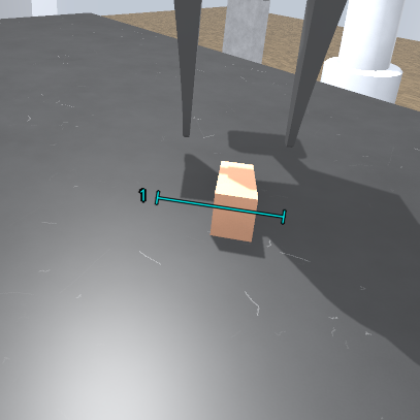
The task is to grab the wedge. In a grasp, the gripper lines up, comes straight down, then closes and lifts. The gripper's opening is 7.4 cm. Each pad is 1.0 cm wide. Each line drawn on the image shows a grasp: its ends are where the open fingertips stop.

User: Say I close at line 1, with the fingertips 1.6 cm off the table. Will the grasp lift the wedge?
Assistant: Yes.
